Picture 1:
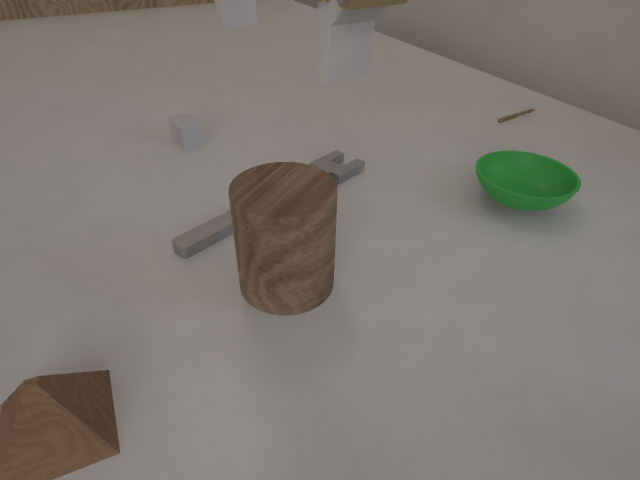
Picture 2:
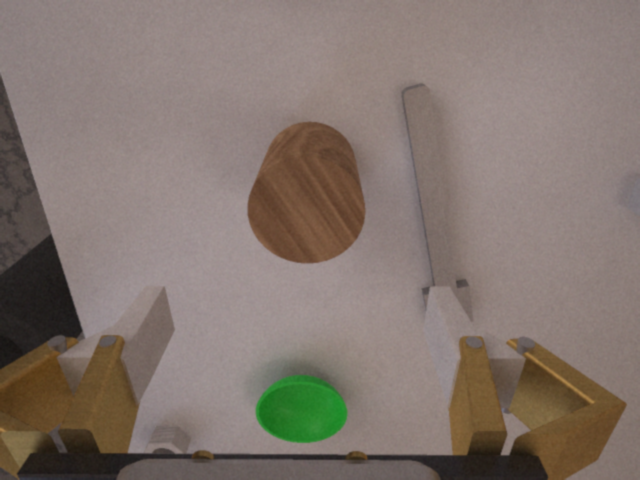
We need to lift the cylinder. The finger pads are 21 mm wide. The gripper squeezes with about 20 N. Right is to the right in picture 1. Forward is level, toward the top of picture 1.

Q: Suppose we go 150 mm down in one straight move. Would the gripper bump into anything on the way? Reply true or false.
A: true
